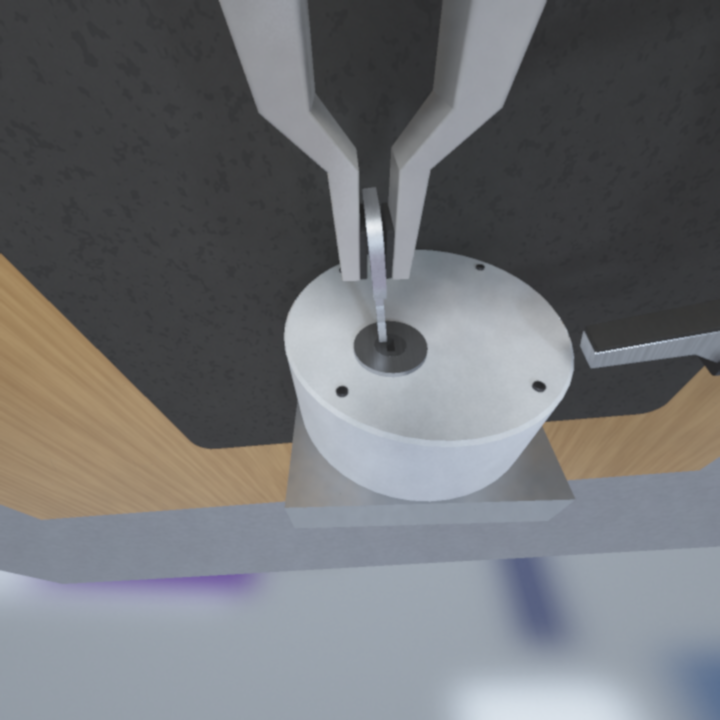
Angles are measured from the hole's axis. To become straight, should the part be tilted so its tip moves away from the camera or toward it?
It should be tilted so its tip moves toward the camera.
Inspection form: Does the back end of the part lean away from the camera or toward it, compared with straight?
The back end leans 2° toward the camera.
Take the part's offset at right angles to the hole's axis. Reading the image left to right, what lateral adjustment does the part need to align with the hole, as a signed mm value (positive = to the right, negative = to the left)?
+3.0 mm
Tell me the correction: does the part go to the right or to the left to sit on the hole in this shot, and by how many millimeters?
To the right, 3.0 millimeters
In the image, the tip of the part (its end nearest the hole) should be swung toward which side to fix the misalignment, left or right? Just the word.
left
